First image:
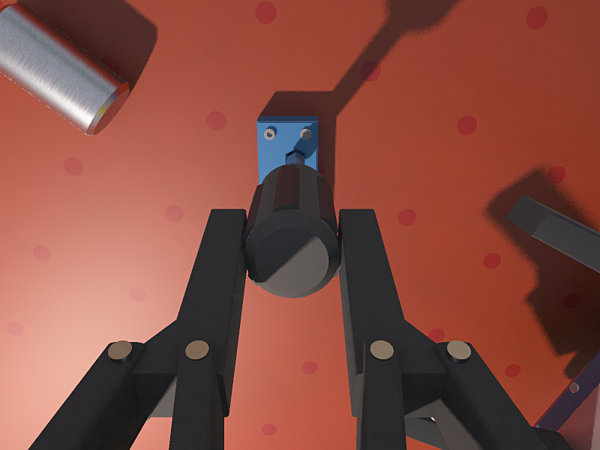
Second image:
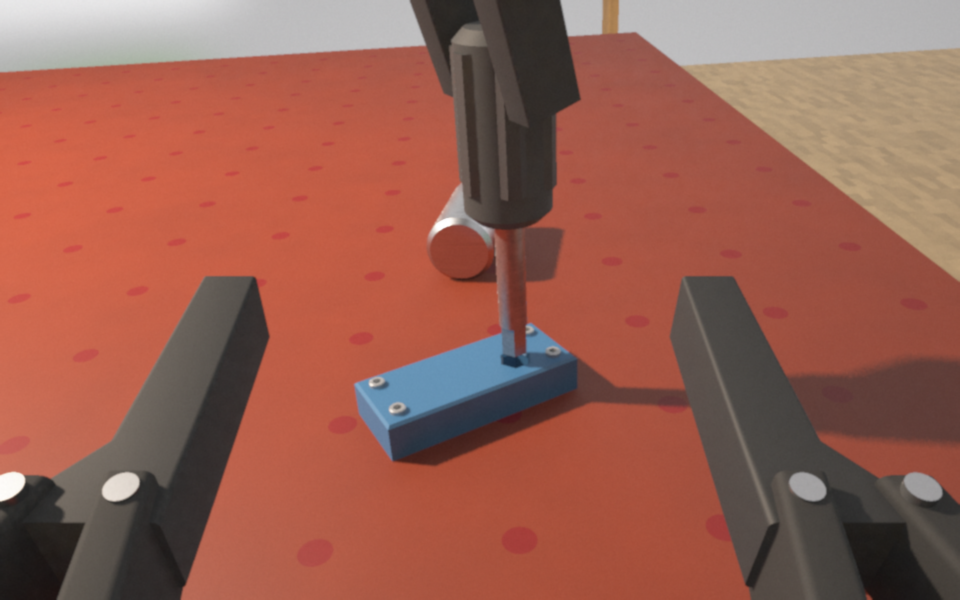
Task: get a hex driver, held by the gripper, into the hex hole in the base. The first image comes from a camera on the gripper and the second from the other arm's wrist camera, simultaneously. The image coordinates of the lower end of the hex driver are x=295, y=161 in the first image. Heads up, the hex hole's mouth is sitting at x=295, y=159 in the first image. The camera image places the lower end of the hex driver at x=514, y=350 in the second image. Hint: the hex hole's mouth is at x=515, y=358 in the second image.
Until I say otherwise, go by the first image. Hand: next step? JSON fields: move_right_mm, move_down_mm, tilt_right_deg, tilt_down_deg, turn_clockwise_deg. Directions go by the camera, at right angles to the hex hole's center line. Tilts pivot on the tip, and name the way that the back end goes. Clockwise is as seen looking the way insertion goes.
{"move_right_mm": 0.0, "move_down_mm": -0.2, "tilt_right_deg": 0, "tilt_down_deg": 0, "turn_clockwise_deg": 0}
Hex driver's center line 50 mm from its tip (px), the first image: x=294, y=200
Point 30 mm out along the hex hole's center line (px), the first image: x=295, y=179
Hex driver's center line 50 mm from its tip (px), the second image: x=508, y=199
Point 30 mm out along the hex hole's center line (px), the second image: x=512, y=273
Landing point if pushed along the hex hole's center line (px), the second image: x=514, y=359
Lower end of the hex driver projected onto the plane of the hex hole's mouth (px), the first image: x=295, y=159
